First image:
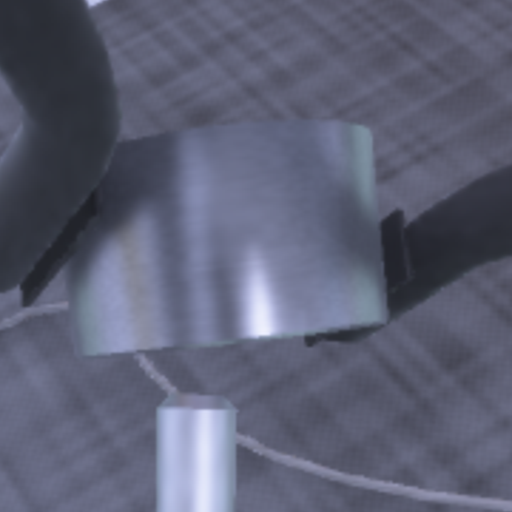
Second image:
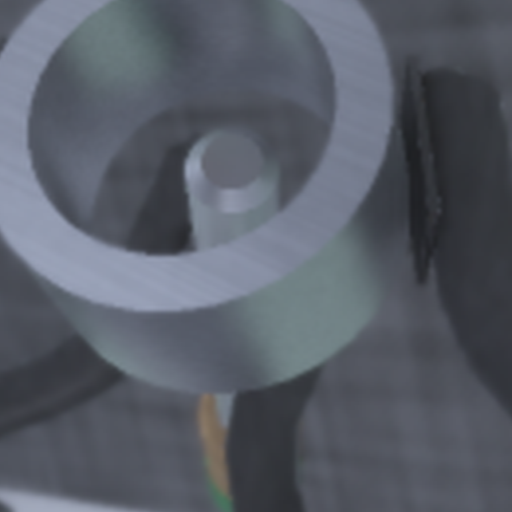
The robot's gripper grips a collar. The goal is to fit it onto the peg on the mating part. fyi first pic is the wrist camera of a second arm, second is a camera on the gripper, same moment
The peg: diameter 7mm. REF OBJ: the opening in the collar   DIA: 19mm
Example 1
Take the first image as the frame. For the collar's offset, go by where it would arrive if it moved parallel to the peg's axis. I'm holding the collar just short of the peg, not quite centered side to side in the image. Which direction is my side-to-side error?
Rightward.
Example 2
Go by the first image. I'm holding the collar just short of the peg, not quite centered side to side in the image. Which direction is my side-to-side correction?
Leftward.
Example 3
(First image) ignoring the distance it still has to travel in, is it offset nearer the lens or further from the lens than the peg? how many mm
nearer the lens, 5.3 mm
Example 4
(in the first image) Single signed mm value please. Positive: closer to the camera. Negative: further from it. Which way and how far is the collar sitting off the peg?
5.3
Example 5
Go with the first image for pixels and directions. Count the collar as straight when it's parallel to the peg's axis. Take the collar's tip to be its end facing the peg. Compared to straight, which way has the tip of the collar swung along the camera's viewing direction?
Away from the camera
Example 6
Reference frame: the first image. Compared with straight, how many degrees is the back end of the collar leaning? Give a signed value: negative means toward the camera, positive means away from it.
-4°
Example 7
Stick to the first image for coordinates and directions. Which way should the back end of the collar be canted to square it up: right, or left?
It should be canted right.
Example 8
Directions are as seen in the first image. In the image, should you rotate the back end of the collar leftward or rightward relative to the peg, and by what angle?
Rightward, 8°
